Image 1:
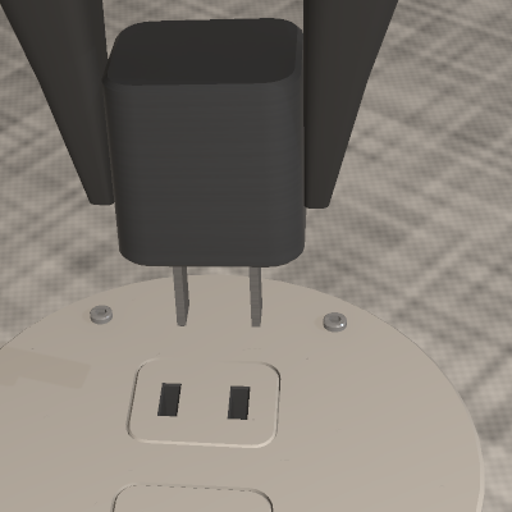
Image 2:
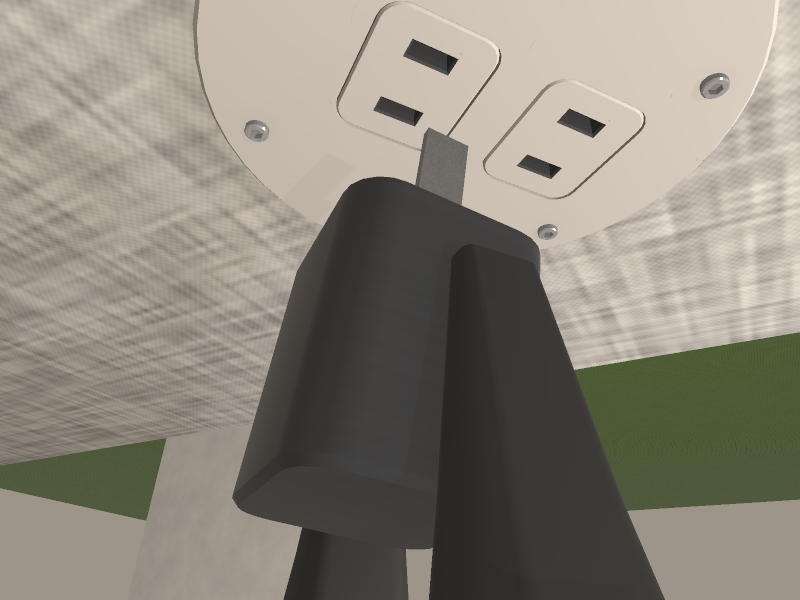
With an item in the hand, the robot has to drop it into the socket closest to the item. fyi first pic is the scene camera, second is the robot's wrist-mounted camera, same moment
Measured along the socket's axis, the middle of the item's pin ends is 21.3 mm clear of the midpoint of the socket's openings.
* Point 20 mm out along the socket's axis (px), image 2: (410, 173)
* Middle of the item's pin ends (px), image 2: (426, 166)
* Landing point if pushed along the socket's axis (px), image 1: (224, 405)
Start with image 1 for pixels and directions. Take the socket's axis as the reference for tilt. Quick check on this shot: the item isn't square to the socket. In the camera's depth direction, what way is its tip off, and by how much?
Toward the camera, 6°
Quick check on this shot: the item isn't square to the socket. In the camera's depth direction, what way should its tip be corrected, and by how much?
Away from the camera, 6°
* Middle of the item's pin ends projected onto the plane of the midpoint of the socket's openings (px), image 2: (427, 71)
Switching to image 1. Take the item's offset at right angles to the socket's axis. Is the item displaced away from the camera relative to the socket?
No
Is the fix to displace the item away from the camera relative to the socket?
Yes
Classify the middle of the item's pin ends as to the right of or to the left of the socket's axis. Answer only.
Right
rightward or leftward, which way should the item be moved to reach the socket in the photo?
leftward
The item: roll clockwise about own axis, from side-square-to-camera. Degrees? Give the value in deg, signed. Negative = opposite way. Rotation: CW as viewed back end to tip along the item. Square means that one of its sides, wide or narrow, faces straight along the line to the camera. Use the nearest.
6
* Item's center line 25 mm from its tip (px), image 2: (402, 308)
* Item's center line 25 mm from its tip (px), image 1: (212, 192)
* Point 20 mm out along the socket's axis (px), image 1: (198, 319)
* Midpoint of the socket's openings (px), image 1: (204, 401)
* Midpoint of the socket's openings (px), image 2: (413, 86)
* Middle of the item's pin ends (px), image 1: (220, 317)
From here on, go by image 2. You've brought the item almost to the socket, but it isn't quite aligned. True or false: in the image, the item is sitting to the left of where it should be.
False
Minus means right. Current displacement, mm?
-2.3 mm
